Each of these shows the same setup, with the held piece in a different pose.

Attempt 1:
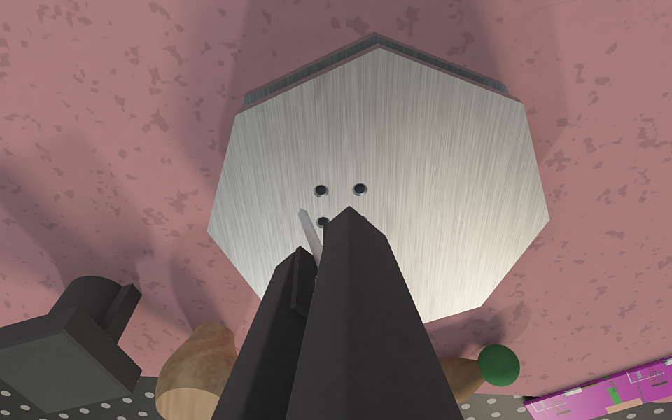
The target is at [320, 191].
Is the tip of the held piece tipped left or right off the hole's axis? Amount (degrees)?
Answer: 11.1° left
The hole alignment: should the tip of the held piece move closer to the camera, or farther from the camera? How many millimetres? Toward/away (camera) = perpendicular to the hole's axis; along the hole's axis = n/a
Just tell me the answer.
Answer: 4 mm farther
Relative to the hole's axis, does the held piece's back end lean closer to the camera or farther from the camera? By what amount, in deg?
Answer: 14.6° closer
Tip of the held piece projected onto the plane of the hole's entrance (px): [304, 178]
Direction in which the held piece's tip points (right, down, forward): [-0.22, -0.35, 0.91]

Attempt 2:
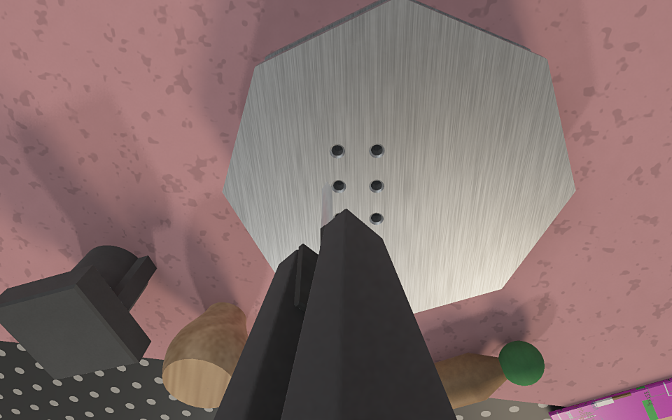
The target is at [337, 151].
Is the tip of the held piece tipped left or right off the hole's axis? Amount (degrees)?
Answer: 5.5° left
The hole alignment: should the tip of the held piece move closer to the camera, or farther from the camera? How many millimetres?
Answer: 1 mm closer
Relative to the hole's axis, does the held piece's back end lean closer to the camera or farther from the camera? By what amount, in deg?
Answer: 2.3° farther
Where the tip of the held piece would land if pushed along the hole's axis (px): [332, 152]
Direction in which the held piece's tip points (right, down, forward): [-0.02, -0.55, 0.83]

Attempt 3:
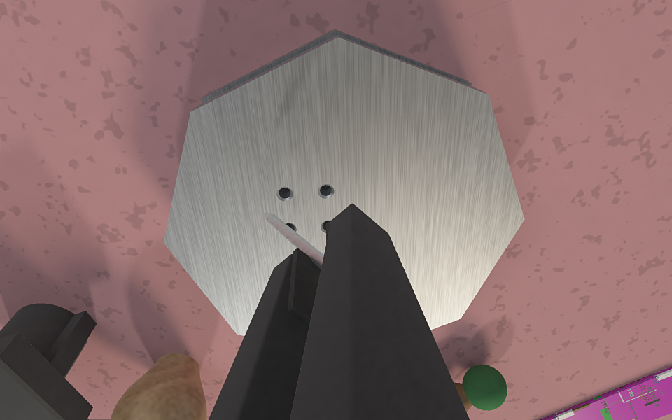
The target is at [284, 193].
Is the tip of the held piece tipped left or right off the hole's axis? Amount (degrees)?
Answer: 27.3° left
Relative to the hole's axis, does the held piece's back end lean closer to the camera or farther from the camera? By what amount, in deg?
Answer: 11.6° closer
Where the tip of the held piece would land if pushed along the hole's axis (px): [269, 191]
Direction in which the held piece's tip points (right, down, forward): [-0.53, -0.33, 0.78]

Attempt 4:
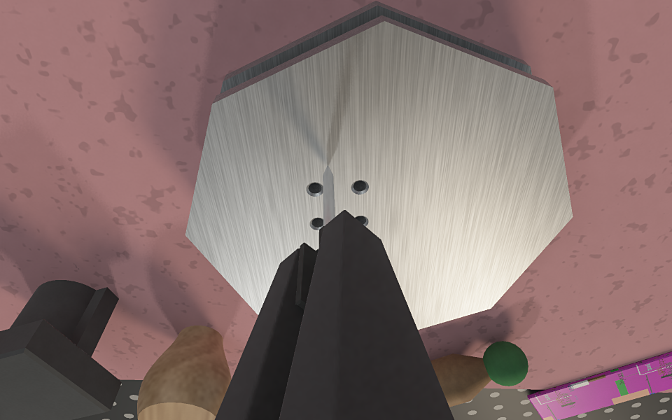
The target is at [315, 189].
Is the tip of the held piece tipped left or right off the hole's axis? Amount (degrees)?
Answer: 0.5° left
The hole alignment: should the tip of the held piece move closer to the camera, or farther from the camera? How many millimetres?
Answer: 8 mm farther
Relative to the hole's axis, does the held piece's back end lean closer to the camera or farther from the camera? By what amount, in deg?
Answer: 4.7° farther
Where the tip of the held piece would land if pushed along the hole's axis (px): [327, 166]
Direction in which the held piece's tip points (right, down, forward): [-0.03, -0.68, 0.74]

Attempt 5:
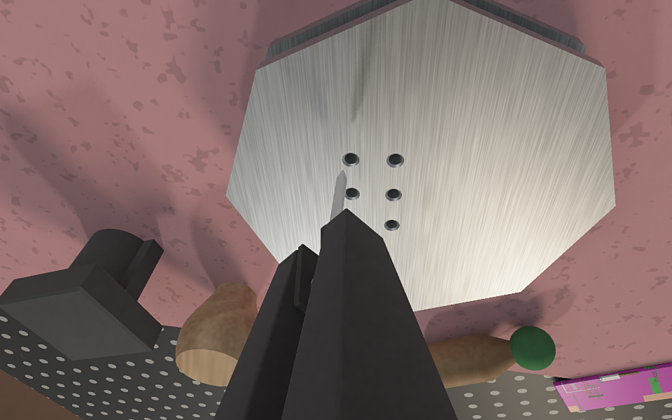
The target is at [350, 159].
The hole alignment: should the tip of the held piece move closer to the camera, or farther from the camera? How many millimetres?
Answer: 1 mm farther
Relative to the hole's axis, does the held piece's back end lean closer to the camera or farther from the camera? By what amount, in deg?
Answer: 2.8° closer
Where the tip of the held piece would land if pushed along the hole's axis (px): [345, 155]
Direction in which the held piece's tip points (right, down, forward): [0.09, -0.62, 0.78]

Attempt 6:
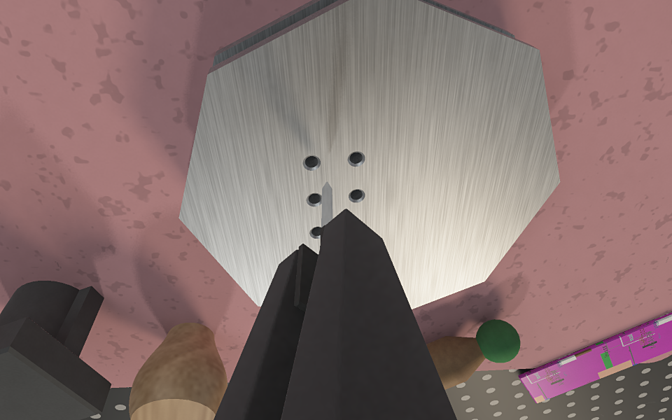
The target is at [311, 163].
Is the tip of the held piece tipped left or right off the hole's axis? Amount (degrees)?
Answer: 4.8° right
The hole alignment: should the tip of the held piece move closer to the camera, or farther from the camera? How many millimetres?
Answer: 4 mm closer
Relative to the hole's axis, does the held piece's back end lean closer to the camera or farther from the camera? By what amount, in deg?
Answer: 3.3° closer
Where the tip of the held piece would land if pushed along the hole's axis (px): [325, 173]
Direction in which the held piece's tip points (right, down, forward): [-0.02, -0.55, 0.83]

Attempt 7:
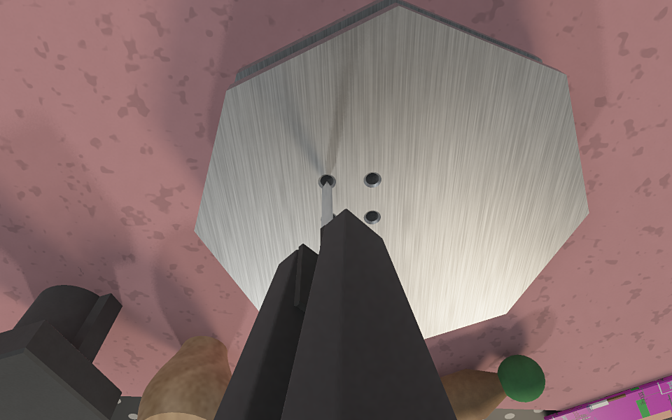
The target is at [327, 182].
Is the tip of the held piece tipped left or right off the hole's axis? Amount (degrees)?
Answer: 0.0°
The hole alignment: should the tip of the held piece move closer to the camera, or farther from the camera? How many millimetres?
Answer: 0 mm
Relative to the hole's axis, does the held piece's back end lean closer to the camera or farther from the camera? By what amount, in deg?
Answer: 0.0°
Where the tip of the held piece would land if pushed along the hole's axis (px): [327, 182]
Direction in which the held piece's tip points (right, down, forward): [-0.02, -0.55, 0.83]

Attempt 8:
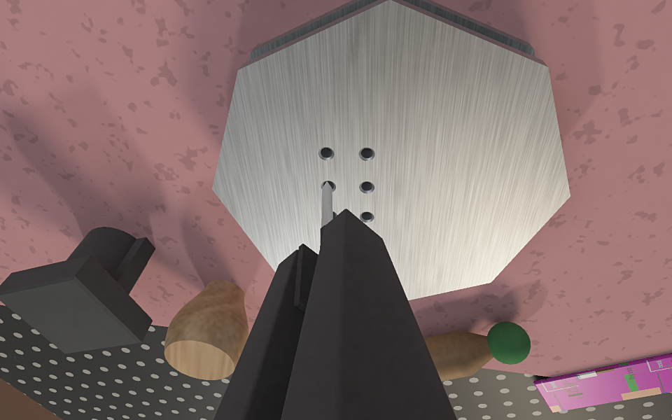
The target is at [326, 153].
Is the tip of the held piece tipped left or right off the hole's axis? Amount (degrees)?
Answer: 5.4° left
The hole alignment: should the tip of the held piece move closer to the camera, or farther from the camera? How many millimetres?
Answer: 2 mm farther
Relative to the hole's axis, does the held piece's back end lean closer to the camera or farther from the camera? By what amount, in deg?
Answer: 6.5° closer
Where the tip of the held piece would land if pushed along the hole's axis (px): [333, 149]
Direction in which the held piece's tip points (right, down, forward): [-0.02, -0.55, 0.83]
